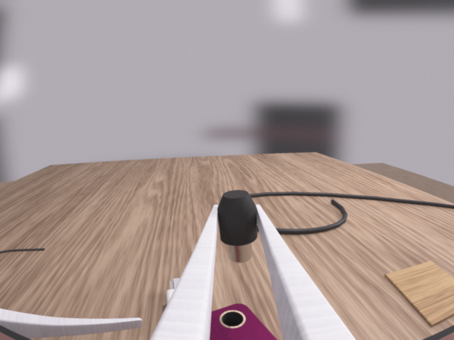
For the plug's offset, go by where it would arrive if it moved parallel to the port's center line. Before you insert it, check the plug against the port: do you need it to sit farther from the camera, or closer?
Closer
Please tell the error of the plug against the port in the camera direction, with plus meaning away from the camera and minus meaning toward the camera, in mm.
+6.4 mm
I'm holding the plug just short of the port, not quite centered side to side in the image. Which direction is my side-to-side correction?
Leftward.
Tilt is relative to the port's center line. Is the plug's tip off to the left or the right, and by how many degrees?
The right, 4°
